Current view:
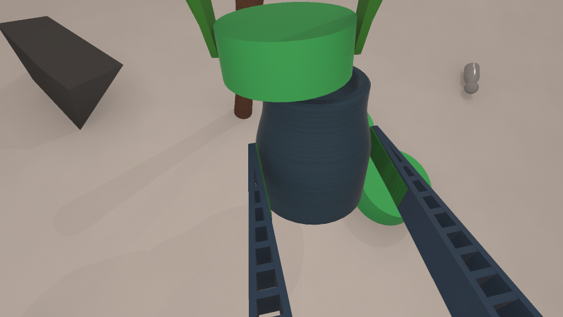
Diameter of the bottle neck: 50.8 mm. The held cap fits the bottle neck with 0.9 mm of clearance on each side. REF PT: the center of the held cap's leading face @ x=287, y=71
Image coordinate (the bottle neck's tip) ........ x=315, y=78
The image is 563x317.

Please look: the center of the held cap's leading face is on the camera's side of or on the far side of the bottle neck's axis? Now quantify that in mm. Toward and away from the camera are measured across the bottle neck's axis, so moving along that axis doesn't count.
9.7 mm to the camera's side
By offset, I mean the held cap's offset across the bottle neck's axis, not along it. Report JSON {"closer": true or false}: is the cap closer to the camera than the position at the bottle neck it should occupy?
{"closer": true}
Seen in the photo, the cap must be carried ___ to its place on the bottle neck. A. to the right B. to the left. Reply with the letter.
A
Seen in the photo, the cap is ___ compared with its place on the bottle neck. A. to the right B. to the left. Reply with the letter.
B
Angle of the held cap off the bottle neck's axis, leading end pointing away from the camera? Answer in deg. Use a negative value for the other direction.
0
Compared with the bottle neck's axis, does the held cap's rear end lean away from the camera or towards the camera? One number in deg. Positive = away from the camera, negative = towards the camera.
0
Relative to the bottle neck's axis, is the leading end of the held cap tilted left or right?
right
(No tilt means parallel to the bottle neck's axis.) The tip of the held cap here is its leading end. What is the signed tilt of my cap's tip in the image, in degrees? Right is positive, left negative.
2°
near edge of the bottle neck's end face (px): x=317, y=104
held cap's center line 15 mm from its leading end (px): x=285, y=35
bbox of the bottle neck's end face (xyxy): [263, 58, 368, 104]
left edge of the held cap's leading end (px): x=224, y=73
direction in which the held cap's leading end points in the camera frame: [0.06, 0.78, 0.63]
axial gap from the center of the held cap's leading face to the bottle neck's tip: 7.6 mm
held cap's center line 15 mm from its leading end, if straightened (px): x=286, y=35
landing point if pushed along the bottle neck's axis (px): x=287, y=87
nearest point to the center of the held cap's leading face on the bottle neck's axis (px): x=316, y=62
